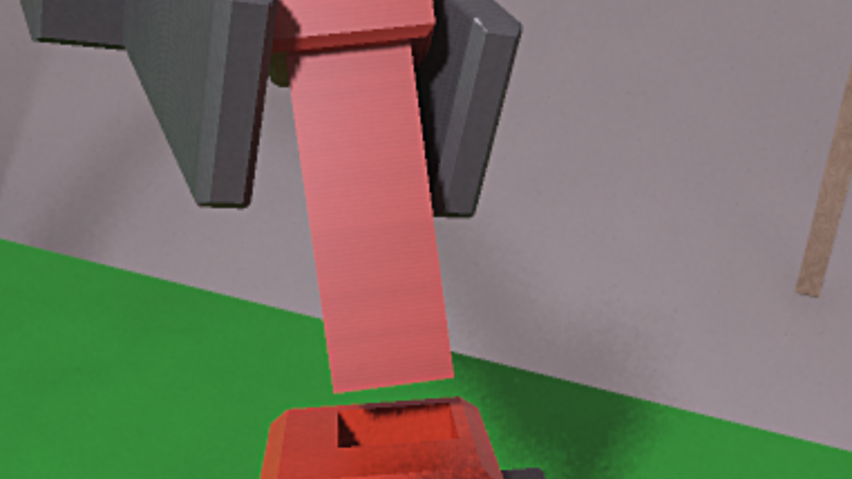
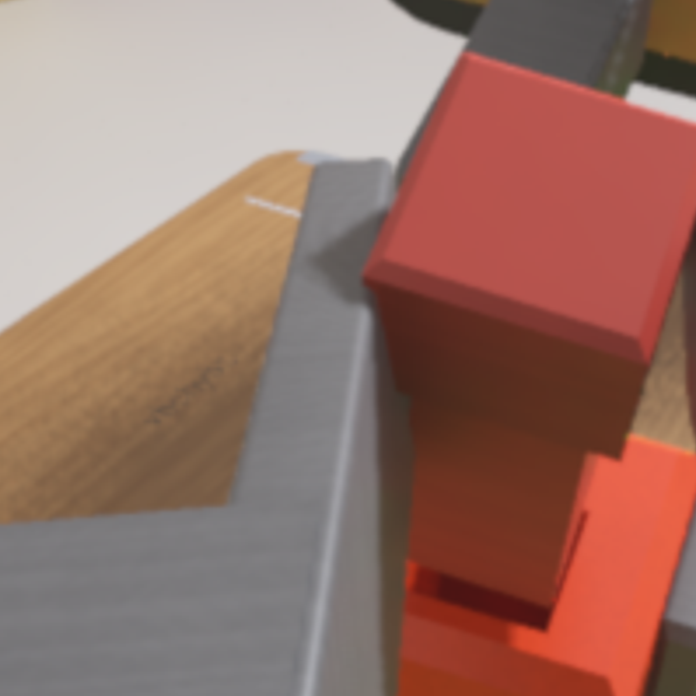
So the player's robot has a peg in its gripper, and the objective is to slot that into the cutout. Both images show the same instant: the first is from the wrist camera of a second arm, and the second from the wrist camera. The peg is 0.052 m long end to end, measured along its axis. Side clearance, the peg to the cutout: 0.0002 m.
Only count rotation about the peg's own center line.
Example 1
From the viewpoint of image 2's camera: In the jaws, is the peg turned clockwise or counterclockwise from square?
clockwise
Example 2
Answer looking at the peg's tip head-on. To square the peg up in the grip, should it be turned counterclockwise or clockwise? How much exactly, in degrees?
21° clockwise
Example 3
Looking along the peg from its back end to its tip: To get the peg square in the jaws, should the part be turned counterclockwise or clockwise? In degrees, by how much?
21° counterclockwise
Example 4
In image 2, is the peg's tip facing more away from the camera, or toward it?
away
